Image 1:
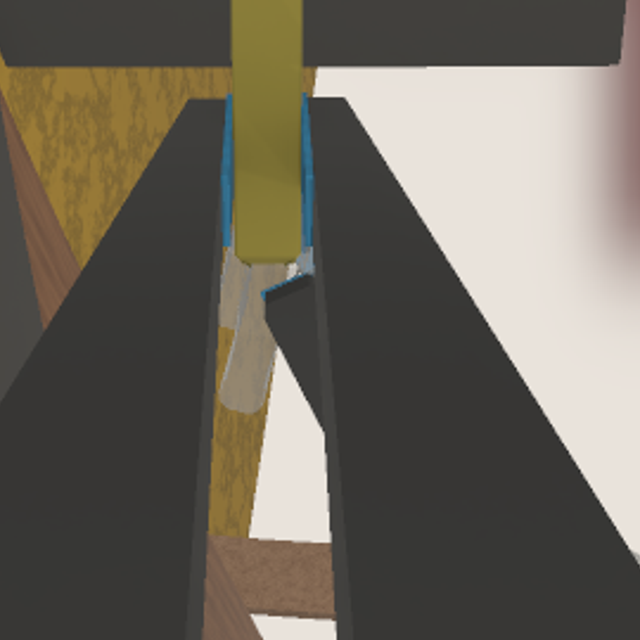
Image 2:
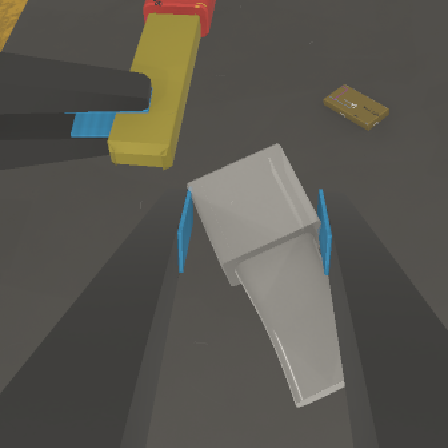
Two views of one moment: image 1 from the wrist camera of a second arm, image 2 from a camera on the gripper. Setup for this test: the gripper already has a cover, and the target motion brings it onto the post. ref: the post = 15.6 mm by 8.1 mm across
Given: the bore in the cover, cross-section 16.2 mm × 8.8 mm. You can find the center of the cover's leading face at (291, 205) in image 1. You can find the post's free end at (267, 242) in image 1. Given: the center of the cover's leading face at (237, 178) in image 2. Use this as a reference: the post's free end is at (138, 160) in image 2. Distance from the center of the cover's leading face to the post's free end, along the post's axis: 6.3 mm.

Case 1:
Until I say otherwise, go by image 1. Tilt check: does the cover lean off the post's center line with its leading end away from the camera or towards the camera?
towards
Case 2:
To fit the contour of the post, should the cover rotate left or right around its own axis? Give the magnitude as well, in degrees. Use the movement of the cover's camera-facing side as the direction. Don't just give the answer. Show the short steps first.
Across its leading end, its midline runs from (243, 193) to (338, 217)
Matched to the post, that would run from (242, 199) to (339, 210)
So it's rolled about 10° left
Answer: right, 10 degrees
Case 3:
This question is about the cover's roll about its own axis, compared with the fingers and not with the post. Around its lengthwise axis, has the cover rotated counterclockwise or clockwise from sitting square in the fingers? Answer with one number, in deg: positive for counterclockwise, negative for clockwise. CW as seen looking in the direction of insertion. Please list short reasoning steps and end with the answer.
Across its leading end, its midline runs from (243, 193) to (338, 217)
Square in the fingers, that would run from (242, 198) to (339, 211)
So it's rolled about 9° counterclockwise
Answer: 9
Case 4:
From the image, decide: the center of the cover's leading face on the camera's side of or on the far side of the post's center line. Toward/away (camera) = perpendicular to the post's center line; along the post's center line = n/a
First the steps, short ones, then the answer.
Image 1: leading end at (291, 205), post at (267, 242)
Image 2: leading end at (237, 178), post at (138, 160)
Let g be the gap along the axis, d the offset away from image 1's camera, and s the offset to the right in image 1
s ≈ 3.3 mm
In image 1 it looks -5.7 mm out along the axis: 0.89 g - 0.46 d + 0.01 s = -5.7
In image 2 it looks 22.8 mm across the axis (right is positive): 0.96 d - 0.29 s = 22.8
Solving: g = 6.3 mm, d = 24.7 mm
Answer: far side
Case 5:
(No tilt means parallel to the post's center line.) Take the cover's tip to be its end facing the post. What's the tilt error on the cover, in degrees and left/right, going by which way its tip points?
8° right
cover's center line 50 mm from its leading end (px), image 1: (249, 364)
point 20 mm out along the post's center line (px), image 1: (268, 371)
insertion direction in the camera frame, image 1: [0.00, -0.96, -0.28]
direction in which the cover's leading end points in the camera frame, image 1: [0.14, -0.71, -0.69]
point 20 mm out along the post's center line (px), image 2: (121, 227)
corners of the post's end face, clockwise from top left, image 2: (108, 148), (165, 153), (168, 170), (112, 166)
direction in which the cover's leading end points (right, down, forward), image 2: [-0.39, -0.76, 0.51]
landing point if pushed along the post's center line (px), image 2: (240, 157)
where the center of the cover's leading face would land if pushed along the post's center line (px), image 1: (291, 167)
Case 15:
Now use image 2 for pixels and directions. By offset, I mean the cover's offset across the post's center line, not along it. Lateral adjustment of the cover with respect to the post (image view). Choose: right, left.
Left
